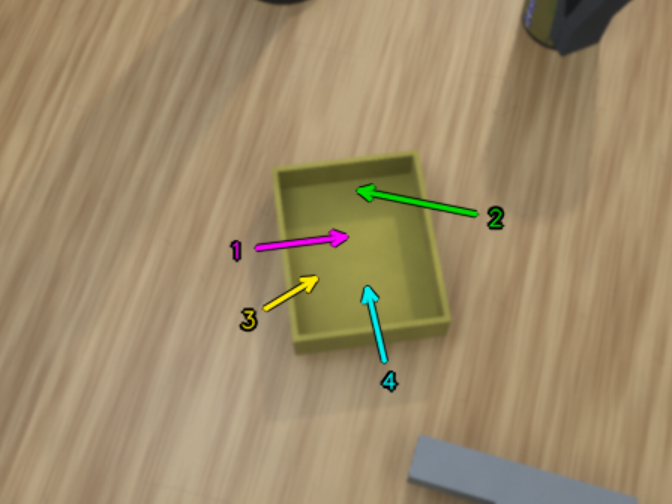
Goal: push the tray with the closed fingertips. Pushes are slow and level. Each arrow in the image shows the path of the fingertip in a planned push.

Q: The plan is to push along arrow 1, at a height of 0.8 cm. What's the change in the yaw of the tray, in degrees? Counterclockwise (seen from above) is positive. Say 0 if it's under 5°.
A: -12
